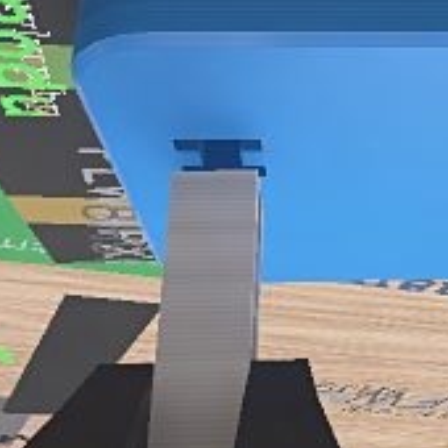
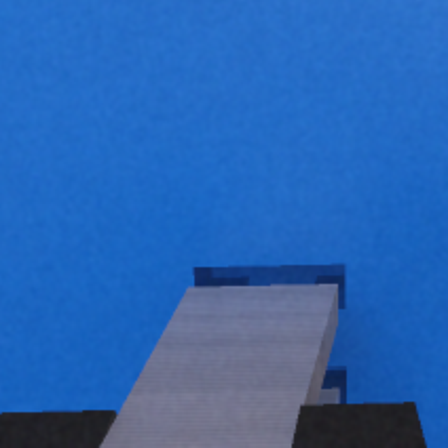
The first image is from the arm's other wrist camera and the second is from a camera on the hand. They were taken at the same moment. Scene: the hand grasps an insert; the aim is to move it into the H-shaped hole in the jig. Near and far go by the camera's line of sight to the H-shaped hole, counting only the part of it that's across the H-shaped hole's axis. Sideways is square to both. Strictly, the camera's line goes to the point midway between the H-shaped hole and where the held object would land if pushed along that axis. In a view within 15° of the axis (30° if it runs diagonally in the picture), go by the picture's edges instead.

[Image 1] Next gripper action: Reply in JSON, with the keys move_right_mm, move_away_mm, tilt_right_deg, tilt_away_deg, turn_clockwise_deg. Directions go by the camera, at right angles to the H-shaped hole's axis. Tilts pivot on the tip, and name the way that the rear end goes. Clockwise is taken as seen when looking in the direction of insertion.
{"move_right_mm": 0.0, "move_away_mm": 0.1, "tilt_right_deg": 0, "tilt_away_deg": 0, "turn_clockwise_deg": 0}
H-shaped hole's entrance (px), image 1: [221, 158]
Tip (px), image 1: [219, 188]
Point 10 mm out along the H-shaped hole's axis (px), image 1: [215, 245]
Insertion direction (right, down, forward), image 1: [-0.04, -0.87, 0.49]
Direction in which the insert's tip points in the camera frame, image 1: [-0.04, -0.87, 0.49]
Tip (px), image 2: [264, 357]
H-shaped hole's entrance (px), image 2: [270, 338]
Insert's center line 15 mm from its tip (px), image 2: [231, 445]
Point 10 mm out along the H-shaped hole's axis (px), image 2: [251, 391]
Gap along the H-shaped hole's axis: 3.5 mm
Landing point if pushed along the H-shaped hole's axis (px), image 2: [270, 340]
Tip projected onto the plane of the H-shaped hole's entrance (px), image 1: [221, 158]
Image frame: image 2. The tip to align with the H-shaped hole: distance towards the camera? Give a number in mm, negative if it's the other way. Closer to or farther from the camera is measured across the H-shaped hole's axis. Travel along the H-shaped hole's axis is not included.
0.1
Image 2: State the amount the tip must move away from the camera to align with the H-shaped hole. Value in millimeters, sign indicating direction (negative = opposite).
-0.1
